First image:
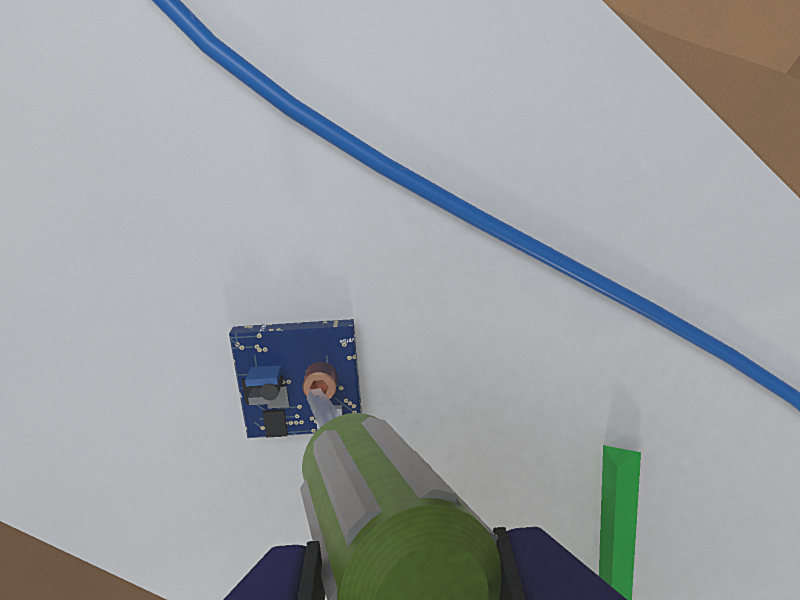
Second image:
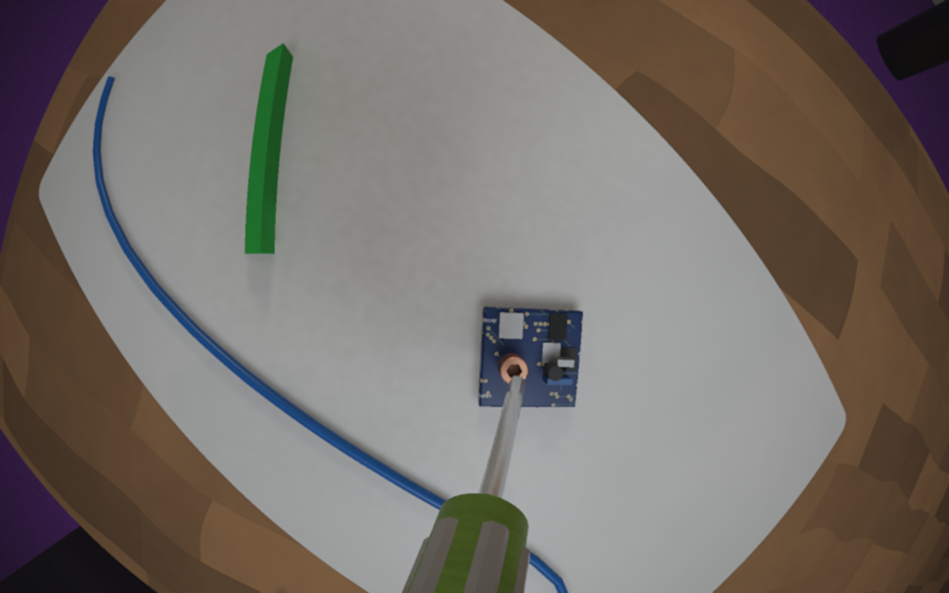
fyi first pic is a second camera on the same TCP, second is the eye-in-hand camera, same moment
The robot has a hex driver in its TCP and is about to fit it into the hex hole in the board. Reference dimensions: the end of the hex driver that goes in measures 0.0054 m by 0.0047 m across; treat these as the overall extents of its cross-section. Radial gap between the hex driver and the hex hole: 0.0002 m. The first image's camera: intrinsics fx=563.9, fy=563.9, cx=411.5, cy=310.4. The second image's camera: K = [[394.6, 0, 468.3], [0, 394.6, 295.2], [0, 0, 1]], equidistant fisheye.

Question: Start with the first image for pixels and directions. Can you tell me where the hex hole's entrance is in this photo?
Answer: (319, 387)
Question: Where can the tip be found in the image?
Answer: (316, 396)
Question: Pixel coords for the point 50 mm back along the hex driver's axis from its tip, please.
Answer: (344, 447)
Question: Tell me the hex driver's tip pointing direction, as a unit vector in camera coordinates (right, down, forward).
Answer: [-0.28, -0.06, 0.96]
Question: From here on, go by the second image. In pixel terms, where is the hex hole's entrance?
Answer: (514, 371)
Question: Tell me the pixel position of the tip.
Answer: (517, 381)
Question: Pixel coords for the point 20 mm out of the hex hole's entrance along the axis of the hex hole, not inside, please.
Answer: (524, 386)
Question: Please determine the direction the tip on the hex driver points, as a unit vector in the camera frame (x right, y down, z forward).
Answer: [0.22, -0.30, 0.93]
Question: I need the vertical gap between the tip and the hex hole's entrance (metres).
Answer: 0.0084 m
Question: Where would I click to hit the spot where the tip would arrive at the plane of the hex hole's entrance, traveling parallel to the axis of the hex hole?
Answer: (513, 375)
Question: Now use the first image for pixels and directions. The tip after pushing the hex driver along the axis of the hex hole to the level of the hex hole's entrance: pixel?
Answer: (319, 382)
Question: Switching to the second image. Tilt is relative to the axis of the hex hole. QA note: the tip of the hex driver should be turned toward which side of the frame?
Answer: Left
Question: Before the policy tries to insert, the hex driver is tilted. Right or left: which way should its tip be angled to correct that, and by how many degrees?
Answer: Left, 15 degrees
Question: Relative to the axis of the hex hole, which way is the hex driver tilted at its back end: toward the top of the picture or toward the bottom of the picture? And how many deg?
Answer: Down, 16°
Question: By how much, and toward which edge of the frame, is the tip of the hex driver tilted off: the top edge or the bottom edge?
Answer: 16° toward the top edge
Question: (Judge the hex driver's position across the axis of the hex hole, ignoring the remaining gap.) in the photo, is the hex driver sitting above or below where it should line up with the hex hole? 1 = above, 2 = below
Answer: 2
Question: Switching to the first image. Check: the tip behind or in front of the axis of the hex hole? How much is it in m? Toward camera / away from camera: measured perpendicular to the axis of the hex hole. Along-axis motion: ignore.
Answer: In front, 0.0017 m
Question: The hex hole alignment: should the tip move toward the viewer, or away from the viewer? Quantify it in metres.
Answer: Away, 0.0017 m
